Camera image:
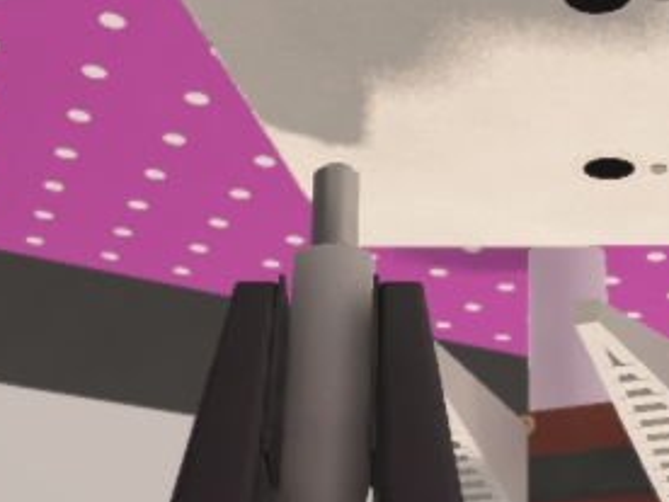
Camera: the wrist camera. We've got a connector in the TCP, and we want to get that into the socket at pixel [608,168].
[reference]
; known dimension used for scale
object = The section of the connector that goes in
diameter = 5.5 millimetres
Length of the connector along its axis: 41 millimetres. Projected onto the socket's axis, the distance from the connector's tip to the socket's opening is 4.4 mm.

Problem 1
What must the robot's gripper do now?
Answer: Swing the connector's tail end 4° left, pivoting on its tip. Move the connector 32.5 mm right and 5.4 mm to the far side. Then guide it straight in.

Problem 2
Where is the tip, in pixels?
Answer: [336, 169]

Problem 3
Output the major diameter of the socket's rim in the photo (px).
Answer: 52 px

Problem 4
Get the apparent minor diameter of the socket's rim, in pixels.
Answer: 23 px

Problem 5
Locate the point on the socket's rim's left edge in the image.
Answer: [582, 167]

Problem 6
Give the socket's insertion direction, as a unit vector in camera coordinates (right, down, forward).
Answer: [0.07, -0.83, 0.56]

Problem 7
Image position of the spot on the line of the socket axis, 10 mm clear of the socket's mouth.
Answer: [612, 246]

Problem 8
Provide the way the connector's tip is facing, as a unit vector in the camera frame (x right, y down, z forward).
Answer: [0.00, -0.83, 0.56]

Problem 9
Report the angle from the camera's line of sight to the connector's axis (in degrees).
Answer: 64°

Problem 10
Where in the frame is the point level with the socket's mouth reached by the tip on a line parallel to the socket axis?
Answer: [340, 136]

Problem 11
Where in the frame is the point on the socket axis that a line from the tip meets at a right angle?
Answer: [610, 201]
